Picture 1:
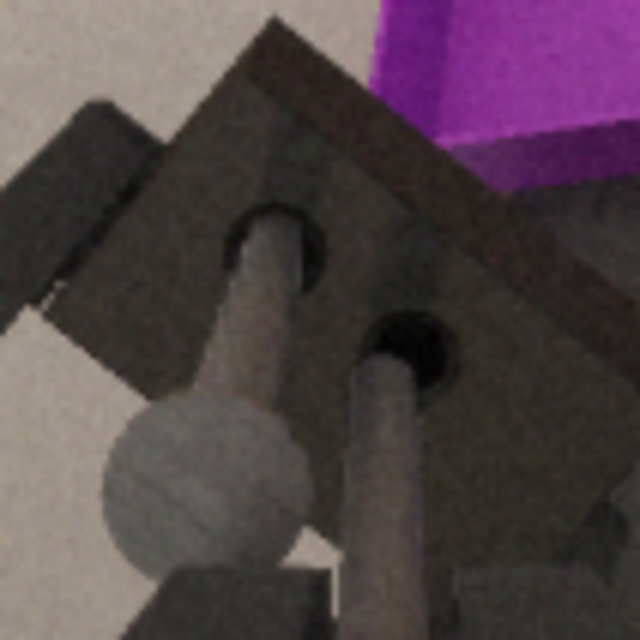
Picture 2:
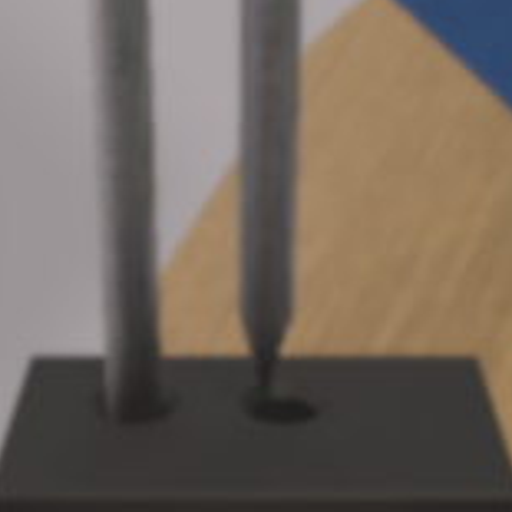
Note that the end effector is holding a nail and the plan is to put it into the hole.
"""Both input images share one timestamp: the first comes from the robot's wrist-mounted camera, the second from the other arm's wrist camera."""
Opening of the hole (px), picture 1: (410, 360)
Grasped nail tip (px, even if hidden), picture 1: (382, 363)
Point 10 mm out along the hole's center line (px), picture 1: (409, 401)
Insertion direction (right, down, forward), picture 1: [0.00, -0.09, 1.00]
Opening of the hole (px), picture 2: (284, 401)
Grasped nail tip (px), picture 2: (264, 387)
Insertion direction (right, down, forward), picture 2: [0.00, 0.92, 0.40]
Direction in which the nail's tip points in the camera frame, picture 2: [-0.01, 0.92, 0.39]
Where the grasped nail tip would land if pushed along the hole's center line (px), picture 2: (264, 407)
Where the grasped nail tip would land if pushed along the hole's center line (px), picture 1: (383, 356)
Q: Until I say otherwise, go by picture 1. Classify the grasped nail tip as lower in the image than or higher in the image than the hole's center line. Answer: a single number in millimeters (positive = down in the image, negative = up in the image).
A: -0.2
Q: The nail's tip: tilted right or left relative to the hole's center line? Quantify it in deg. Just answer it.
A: 0.9 deg left
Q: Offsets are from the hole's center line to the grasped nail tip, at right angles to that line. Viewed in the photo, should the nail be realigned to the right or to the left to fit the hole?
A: Right
